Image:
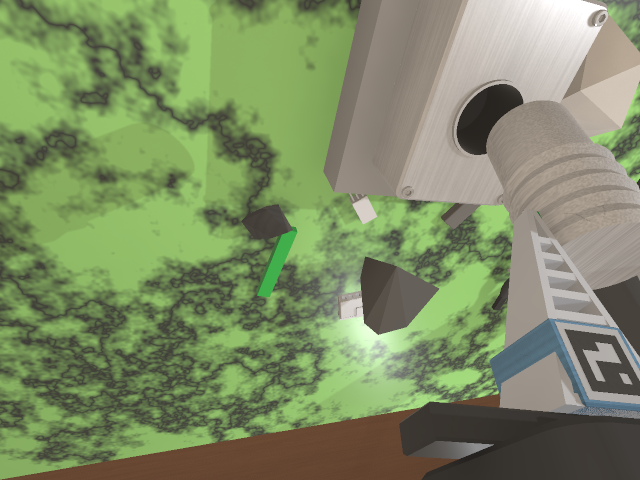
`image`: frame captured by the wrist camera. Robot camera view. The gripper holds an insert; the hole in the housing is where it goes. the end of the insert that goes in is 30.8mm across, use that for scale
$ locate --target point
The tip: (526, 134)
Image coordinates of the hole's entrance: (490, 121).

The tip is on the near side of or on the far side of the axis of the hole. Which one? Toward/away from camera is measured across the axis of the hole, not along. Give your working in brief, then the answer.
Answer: Tip at (526, 134), hole at (490, 121)
Gap along the axis ≈ 29.2 mm
Pushed straight in, it lands at (484, 110)
Its miss has a component of 11.0 px to the near side
Scale that way ≈ 1.7 px/mm
Offset = 11.0 / 1.7 = 6.5 mm
So: near side

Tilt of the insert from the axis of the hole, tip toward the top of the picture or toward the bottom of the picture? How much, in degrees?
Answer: up, 17°

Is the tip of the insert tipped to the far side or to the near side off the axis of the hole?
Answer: far side

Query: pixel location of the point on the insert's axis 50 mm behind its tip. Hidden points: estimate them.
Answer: (583, 228)

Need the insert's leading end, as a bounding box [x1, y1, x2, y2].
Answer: [487, 100, 567, 164]

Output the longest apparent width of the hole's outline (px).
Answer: 81 px

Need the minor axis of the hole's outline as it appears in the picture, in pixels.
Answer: 55 px

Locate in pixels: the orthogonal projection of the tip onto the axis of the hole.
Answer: (531, 146)

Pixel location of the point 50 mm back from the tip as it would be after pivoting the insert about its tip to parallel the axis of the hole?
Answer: (636, 199)
